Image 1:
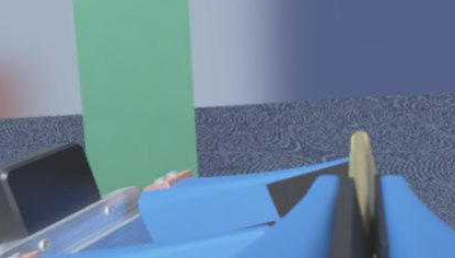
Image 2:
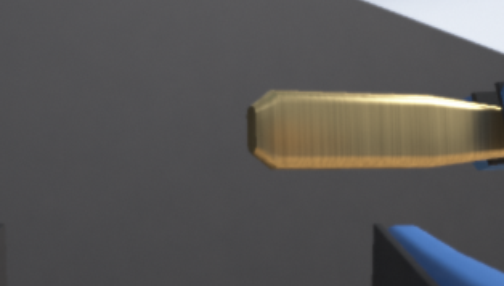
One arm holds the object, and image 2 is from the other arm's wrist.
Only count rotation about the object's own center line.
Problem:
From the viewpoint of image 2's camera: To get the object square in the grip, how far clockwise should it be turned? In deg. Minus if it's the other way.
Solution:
-12
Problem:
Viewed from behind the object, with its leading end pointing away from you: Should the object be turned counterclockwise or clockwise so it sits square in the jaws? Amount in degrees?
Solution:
clockwise, 12°
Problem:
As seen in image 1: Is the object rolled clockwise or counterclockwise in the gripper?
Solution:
counterclockwise
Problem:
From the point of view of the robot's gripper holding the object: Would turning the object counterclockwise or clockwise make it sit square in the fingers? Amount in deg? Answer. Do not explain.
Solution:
clockwise, 12°
